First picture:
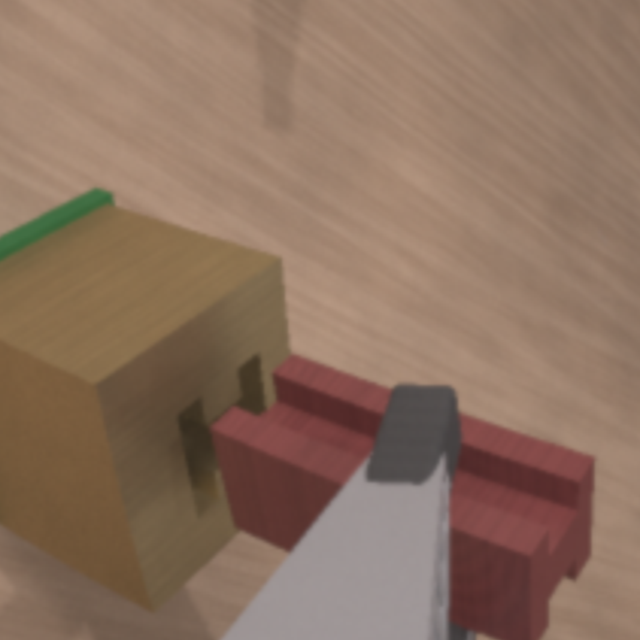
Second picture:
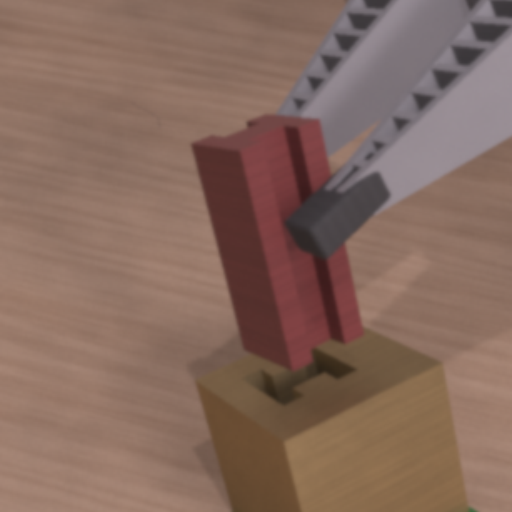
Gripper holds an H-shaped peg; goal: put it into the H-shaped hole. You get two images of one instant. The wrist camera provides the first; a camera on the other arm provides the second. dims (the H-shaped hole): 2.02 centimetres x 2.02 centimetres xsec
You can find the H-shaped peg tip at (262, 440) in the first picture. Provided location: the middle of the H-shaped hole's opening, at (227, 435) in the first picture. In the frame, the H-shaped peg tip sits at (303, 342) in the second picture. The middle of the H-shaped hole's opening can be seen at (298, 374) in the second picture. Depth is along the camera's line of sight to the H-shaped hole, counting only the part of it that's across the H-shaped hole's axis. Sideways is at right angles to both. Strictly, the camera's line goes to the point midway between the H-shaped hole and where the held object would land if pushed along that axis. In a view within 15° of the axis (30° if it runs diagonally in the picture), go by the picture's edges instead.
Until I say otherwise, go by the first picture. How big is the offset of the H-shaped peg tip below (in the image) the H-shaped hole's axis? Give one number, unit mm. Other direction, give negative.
-1.3
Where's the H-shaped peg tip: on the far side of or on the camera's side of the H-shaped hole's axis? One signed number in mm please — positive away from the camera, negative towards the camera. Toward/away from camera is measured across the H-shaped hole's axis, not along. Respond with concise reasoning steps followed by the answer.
The first picture: tip at (262, 440), H-shaped hole at (227, 435)
The second picture: tip at (303, 342), H-shaped hole at (298, 374)
Let g be the gap along the axis, d the offset away from the first picture's camera, and s the offset downward in the first picture
s ≈ -1.3 mm
In the first picture it looks 5.3 mm out along the axis: 0.82 g + 0.57 d = 5.3
In the second picture it looks 2.7 mm across the axis (right is positive): -0.94 d + 0.34 s = 2.7
Solving: g = 8.8 mm, d = -3.3 mm
Answer: -3.3
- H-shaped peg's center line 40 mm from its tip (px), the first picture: (496, 532)
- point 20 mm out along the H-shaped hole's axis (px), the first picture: (330, 476)
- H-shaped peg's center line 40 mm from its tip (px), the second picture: (264, 176)
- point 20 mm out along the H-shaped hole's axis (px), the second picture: (279, 297)
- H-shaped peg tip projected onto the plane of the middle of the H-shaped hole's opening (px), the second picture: (310, 375)
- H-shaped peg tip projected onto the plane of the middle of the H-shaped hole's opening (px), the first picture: (219, 423)
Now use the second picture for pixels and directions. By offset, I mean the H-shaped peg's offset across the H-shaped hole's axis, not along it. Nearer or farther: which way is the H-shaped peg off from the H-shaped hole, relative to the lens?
Nearer
